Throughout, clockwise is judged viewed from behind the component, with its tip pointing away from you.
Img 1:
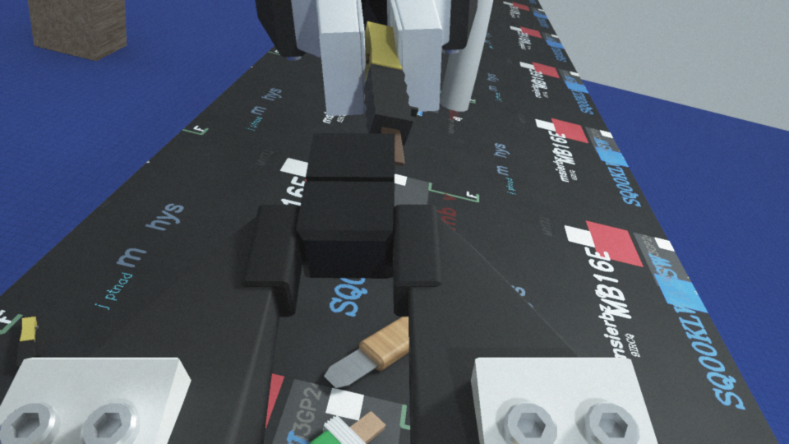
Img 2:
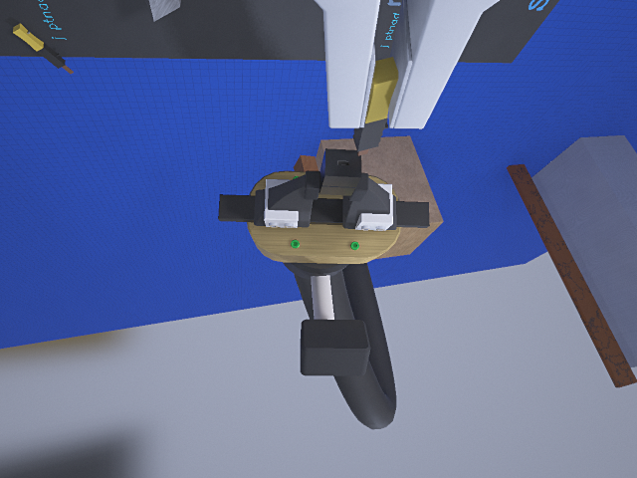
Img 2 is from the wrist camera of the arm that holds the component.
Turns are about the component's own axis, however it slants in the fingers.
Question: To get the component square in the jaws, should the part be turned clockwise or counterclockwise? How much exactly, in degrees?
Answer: clockwise, 16.1°
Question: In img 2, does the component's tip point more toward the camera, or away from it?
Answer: away
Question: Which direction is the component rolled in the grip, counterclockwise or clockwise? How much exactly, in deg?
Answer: counterclockwise, 16.1°
